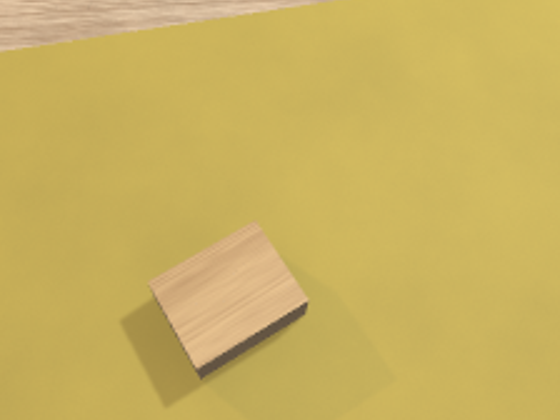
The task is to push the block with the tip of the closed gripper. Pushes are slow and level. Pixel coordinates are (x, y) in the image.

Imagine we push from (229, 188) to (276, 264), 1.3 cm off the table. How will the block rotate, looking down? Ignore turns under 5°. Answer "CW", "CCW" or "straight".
CW
